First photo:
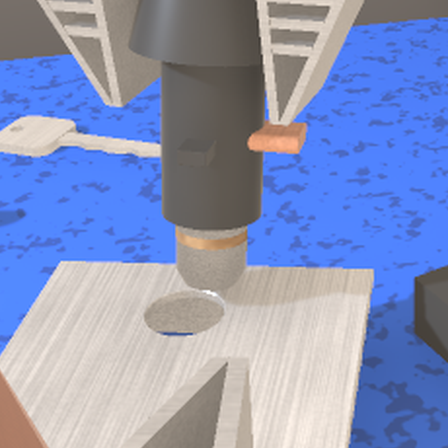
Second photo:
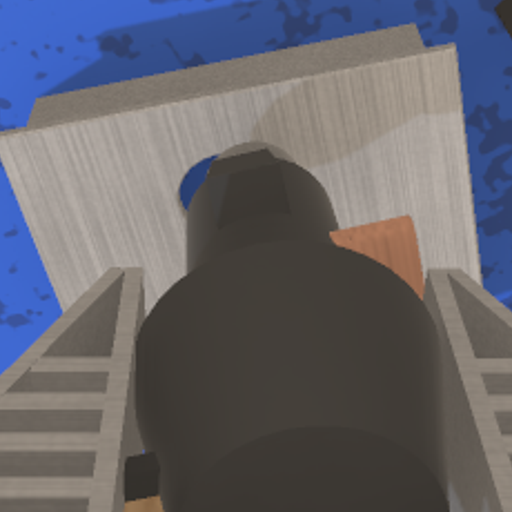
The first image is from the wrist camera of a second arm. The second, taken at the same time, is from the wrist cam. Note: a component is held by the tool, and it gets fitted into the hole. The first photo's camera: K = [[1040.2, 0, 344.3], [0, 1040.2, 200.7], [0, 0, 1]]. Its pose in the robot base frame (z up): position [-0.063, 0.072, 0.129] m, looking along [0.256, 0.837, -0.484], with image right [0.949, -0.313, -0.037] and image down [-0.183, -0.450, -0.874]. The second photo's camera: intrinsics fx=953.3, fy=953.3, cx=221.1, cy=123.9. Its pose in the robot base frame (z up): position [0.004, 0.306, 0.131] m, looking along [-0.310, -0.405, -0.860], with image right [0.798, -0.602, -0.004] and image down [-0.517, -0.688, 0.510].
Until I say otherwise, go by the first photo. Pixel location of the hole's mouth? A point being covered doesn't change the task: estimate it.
[185, 311]
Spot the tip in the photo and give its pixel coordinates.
[211, 278]
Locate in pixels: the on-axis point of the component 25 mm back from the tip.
[212, 158]
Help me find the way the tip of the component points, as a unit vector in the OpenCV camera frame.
[-0.06, 0.93, 0.36]
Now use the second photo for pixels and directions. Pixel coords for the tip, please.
[251, 178]
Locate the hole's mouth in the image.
[230, 197]
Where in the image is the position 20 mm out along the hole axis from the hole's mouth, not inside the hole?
[230, 285]
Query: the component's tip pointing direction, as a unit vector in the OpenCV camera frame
[-0.04, -0.37, 0.93]
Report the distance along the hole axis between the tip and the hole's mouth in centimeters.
0.41 cm
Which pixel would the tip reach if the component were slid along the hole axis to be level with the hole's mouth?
[251, 162]
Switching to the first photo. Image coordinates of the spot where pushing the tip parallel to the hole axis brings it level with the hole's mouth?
[213, 296]
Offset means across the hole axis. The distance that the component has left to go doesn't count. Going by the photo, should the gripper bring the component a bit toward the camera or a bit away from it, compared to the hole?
A bit toward the camera, 4.0 mm.
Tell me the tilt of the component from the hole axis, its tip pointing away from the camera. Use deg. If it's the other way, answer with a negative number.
-7
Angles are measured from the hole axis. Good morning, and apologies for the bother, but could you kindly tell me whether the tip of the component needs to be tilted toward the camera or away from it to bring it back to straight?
Away
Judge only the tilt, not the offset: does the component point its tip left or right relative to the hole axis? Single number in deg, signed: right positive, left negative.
-7
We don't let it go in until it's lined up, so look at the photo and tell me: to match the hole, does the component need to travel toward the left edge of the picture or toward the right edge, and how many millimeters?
Toward the left edge, 5.8 mm
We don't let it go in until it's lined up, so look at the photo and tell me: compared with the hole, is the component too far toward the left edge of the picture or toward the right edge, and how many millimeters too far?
Toward the right edge, 5.8 mm
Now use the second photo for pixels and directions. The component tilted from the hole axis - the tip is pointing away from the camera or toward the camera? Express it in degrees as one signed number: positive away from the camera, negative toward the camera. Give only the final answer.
9
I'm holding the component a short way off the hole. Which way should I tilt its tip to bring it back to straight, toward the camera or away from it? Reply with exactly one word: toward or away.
toward
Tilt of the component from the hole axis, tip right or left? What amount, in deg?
left, 3°
